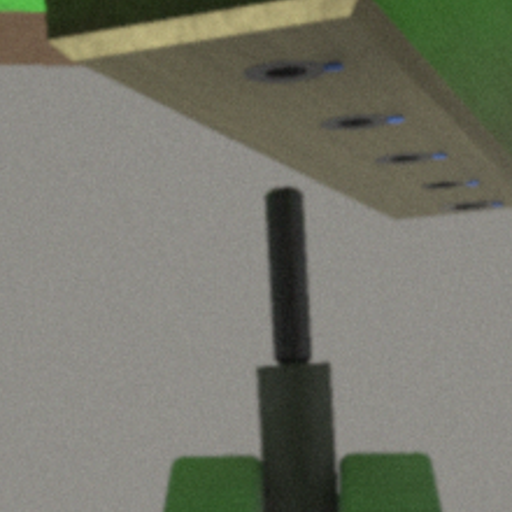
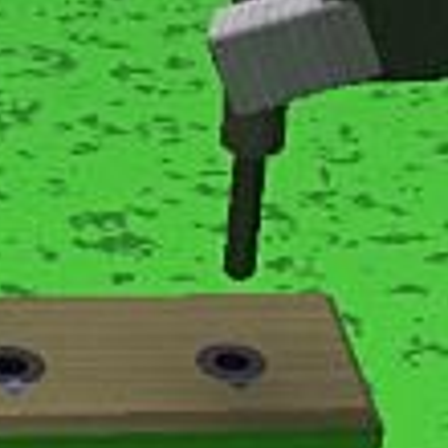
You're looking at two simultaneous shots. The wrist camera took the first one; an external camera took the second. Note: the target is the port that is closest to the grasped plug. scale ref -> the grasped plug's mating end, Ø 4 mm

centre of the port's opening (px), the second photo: (231, 362)
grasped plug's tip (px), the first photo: (283, 189)
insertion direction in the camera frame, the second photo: [-0.08, 0.90, 0.42]
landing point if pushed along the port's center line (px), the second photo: (230, 358)
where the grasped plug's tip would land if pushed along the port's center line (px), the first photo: (277, 73)
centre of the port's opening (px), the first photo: (286, 71)
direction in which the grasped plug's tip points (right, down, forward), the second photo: [-0.08, 0.90, 0.42]
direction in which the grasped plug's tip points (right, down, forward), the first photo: [-0.06, -1.00, -0.05]
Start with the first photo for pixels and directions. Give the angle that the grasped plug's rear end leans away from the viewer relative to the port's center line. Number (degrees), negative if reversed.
0
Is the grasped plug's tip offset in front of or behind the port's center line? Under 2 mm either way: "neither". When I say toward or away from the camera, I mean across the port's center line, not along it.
neither
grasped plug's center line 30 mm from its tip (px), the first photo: (299, 480)
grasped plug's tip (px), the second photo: (238, 274)
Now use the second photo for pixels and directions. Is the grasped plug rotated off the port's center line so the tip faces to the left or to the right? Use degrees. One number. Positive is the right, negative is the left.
0
